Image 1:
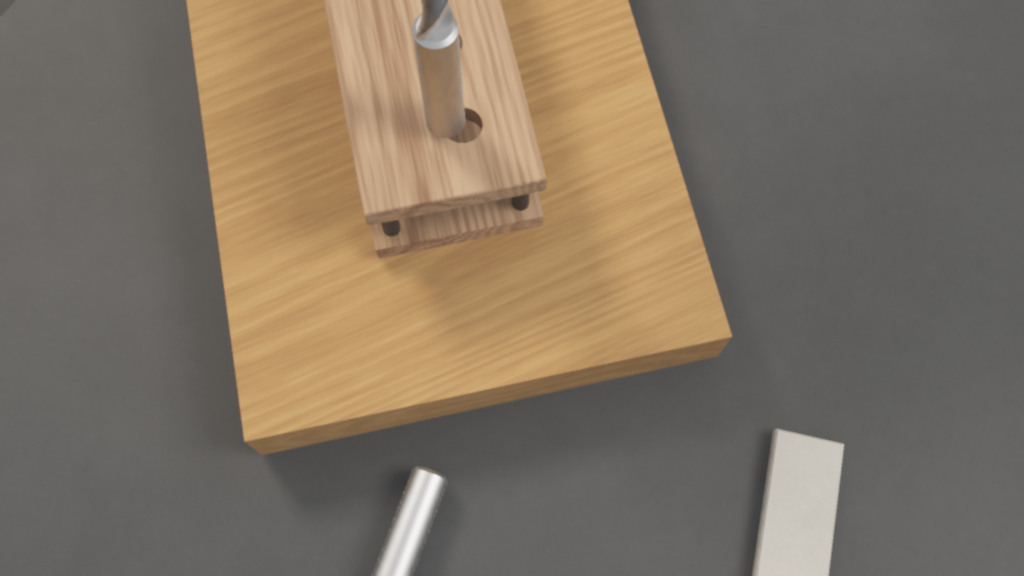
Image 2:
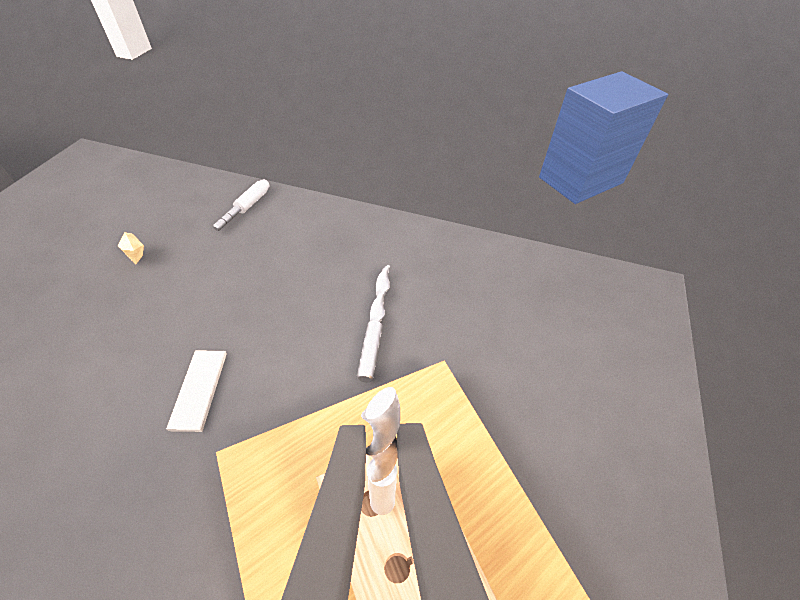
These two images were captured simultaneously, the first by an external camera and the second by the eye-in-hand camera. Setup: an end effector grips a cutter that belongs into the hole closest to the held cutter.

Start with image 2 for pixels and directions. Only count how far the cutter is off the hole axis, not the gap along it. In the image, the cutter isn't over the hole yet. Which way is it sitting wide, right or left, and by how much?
Right, 4.5 mm
